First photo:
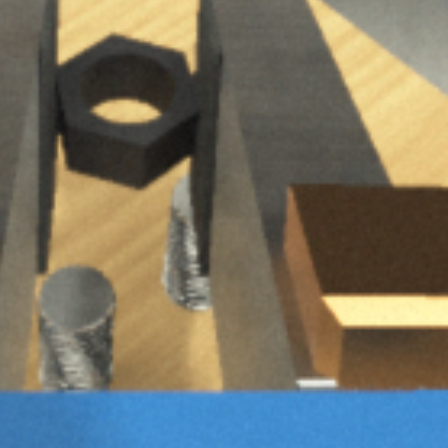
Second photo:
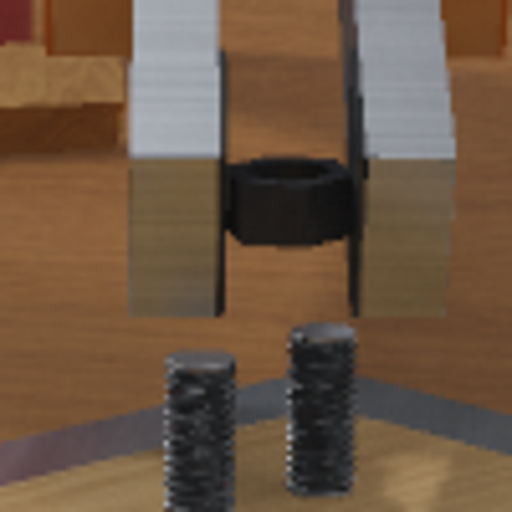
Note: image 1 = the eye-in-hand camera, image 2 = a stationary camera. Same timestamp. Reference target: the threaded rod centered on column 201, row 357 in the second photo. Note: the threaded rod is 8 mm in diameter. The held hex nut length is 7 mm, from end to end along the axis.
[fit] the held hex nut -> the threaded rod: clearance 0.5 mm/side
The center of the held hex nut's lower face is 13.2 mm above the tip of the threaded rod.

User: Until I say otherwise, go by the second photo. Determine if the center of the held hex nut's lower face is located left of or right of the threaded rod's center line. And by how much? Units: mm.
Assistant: 9 mm right
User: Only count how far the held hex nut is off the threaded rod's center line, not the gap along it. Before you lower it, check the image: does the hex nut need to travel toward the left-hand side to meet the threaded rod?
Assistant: Yes
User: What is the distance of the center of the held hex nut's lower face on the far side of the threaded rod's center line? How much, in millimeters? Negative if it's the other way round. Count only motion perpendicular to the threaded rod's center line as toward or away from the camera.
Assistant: 2
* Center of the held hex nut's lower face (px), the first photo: (125, 134)
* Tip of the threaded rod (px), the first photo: (207, 195)
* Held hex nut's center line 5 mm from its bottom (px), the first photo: (127, 99)
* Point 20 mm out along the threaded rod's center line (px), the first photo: (223, 76)
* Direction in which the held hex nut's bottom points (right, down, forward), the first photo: [-0.11, 0.70, 0.71]
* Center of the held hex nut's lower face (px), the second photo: (288, 232)
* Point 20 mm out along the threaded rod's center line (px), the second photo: (203, 173)
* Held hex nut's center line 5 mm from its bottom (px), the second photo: (288, 187)
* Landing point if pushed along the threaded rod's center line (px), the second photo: (286, 353)
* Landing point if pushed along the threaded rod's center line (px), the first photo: (121, 210)
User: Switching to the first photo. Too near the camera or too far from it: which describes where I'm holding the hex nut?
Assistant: Too near the camera.
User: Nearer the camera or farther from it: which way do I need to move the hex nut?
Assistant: Farther from it.
